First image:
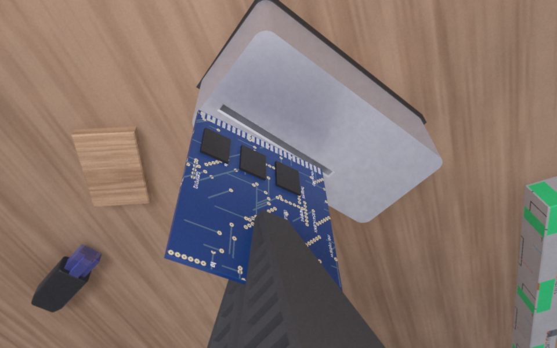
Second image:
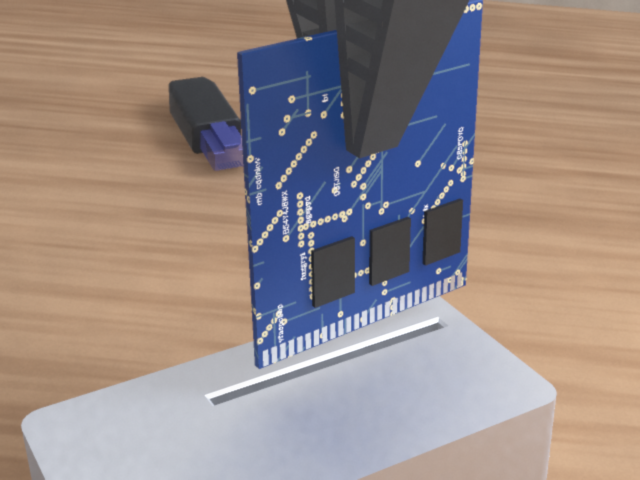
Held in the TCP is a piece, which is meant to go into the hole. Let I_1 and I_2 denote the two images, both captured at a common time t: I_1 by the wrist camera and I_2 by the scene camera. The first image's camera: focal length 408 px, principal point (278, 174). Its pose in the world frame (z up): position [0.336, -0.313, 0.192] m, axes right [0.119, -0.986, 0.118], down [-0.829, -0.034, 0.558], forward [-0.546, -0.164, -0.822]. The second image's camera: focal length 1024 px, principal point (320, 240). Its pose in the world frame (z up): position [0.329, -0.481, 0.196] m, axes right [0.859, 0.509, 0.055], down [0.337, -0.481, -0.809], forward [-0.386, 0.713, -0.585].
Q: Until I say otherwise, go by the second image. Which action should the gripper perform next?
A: Twist the piece 6 degrees clockwise, as seen from its rear end. Move the piece 7.1 mm left and 4.1 mm closer to the camera. Then slide it straight in.
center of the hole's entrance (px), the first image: (279, 143)
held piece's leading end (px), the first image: (263, 142)
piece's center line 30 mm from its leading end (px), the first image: (263, 198)
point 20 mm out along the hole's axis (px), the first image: (281, 176)
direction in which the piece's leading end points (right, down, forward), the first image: [-0.03, -0.65, 0.76]
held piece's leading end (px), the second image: (366, 323)
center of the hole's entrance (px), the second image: (332, 359)
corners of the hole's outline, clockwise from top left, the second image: (208, 396), (437, 319), (444, 325), (214, 403)
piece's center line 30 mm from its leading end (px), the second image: (367, 194)
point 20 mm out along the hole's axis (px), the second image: (331, 276)
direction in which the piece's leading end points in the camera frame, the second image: [0.02, 0.88, 0.48]
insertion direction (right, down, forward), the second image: [0.02, 0.88, 0.48]
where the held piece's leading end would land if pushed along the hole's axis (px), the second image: (366, 347)
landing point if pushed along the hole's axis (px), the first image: (263, 133)
